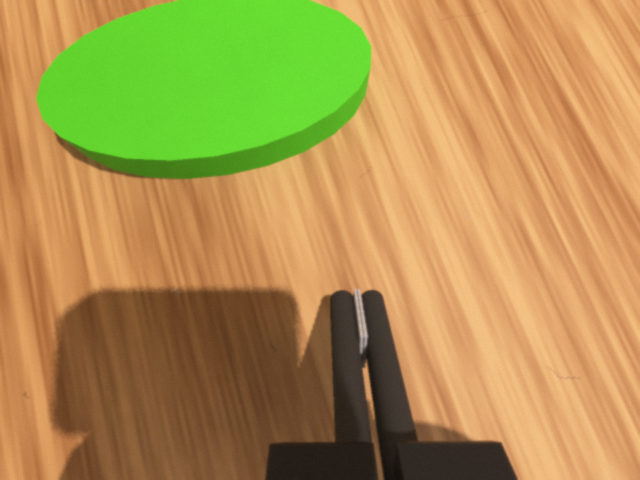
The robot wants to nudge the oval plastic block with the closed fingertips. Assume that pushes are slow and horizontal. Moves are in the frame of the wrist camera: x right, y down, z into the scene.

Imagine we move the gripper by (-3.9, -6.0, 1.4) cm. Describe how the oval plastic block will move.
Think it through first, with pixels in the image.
The push goes from (356, 303) to (232, 114).
In the image, it goes mostly up.
The center of mass is at (212, 86).
The push's line passes through the center of mass.
Pushing up, through the center of mass, slides it with almost no turn.
Answer: It slides along with almost no turn.

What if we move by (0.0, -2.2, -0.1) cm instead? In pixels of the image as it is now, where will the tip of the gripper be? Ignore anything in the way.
(356, 227)
